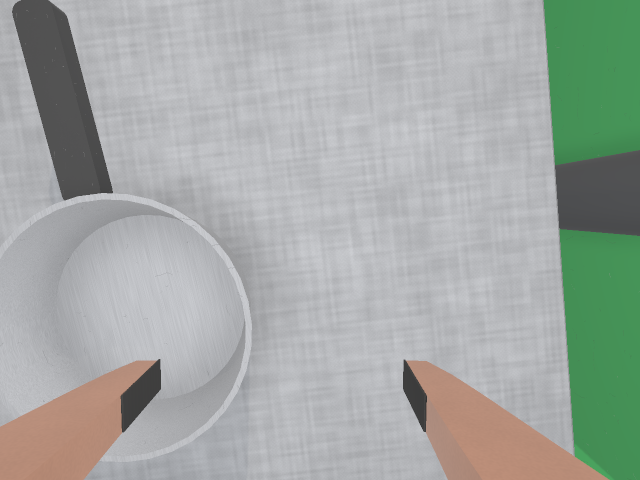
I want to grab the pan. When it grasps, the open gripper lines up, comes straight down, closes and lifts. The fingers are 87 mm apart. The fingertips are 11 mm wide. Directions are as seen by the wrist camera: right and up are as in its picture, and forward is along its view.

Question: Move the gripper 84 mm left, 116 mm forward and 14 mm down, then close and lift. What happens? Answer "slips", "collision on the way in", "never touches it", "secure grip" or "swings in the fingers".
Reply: collision on the way in

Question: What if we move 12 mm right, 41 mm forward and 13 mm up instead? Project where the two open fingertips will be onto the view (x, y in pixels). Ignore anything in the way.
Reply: [222, 316] and [410, 316]

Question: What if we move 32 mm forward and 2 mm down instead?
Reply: [190, 353] and [388, 353]

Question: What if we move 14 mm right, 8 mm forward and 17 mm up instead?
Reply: [206, 320] and [435, 321]

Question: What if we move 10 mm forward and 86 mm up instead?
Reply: [171, 140] and [397, 142]

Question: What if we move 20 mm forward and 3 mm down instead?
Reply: [179, 366] and [393, 366]

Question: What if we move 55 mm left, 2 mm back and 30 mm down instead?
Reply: [2, 461] and [249, 461]

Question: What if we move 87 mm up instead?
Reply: [160, 131] and [403, 133]
